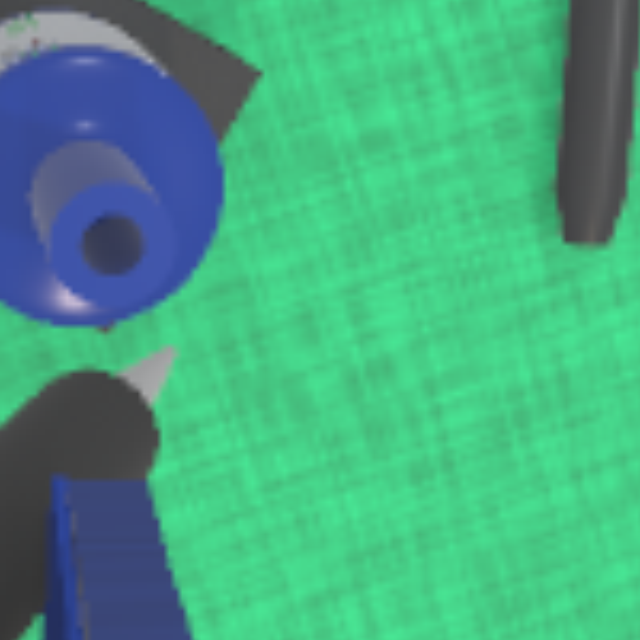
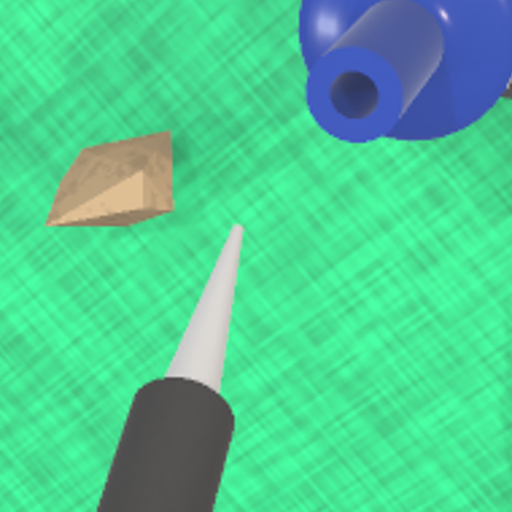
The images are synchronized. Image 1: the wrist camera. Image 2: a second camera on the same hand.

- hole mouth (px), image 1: (112, 245)
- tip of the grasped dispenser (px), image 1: (169, 353)
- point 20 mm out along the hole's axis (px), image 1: (138, 294)
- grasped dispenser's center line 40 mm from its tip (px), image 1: (24, 508)
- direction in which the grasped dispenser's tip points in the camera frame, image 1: [0.33, -0.26, 0.91]
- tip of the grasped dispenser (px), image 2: (238, 228)
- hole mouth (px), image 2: (354, 95)
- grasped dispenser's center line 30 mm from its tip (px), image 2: (168, 466)
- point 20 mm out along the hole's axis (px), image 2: (308, 148)
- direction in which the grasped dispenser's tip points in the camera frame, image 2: [0.20, -0.61, 0.76]
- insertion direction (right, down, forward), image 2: [0.32, -0.32, 0.89]
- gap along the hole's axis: 42.5 mm
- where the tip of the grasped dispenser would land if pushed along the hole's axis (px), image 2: (348, 100)
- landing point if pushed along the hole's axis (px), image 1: (108, 236)

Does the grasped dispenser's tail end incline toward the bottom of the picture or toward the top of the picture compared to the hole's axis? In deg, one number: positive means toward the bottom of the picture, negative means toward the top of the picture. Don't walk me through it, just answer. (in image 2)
18

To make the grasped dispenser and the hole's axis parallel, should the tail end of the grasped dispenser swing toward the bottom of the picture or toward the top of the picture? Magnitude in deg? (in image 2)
up, 18 degrees

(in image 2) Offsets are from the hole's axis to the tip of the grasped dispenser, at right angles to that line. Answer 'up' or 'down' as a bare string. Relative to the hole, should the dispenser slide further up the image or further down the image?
up

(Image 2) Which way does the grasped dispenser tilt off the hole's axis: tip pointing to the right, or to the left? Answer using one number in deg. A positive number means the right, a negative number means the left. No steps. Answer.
-6

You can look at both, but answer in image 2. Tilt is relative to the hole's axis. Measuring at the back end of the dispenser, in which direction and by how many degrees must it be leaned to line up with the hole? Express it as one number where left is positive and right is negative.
+6°

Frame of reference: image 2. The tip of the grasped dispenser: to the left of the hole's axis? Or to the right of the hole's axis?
left

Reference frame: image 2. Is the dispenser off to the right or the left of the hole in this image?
The left
